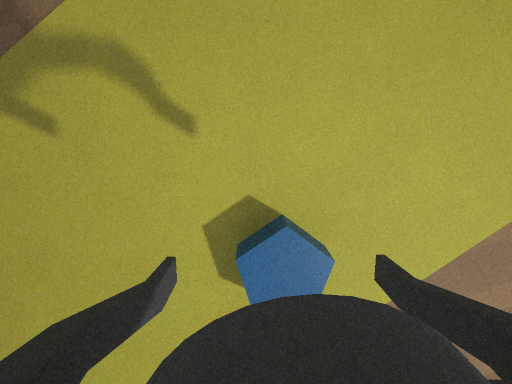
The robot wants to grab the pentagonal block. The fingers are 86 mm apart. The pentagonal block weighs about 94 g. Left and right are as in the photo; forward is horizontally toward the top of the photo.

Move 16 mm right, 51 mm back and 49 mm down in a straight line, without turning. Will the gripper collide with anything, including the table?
No
